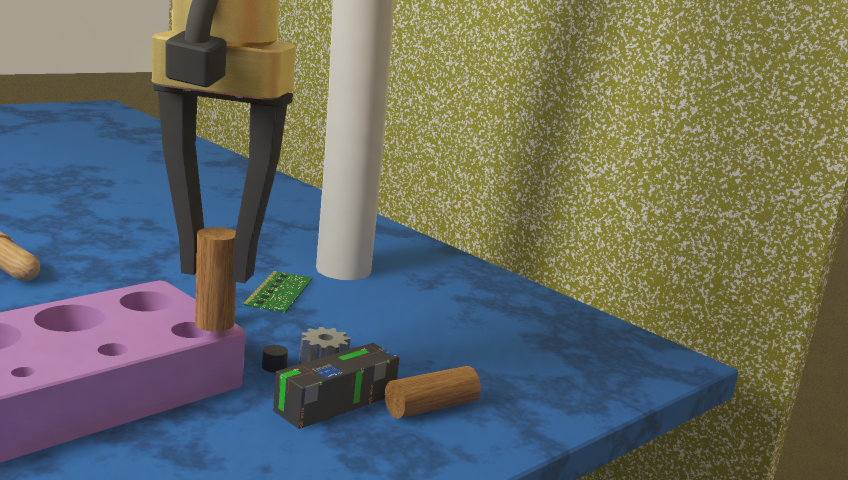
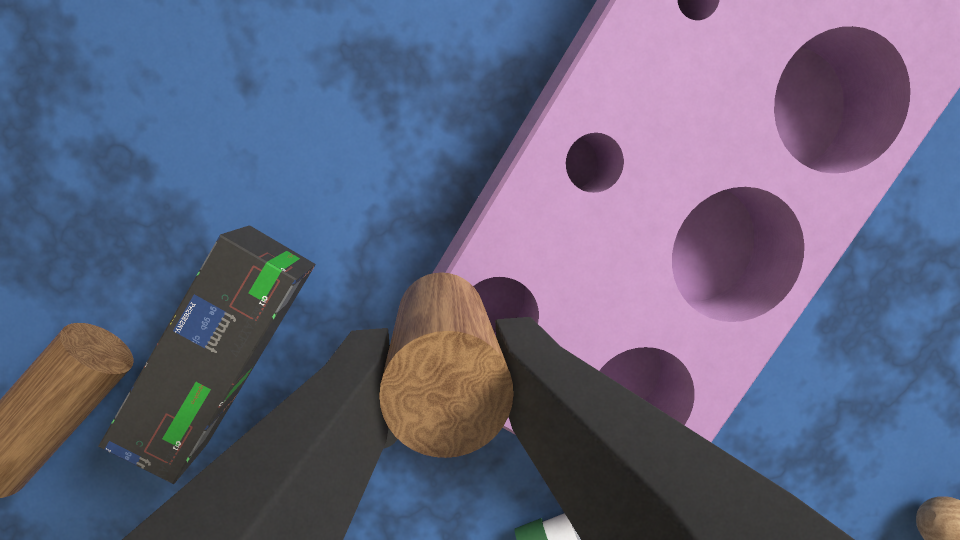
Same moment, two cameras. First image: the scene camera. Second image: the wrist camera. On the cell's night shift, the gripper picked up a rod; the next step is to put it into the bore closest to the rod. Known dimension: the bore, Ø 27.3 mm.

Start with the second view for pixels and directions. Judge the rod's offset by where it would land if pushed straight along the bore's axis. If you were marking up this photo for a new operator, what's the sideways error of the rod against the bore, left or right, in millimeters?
Left, 19.1 mm

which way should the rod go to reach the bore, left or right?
right

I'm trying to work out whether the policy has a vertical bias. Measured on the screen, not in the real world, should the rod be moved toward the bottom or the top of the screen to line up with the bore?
Bottom

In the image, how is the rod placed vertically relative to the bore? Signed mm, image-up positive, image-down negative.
+3.9 mm
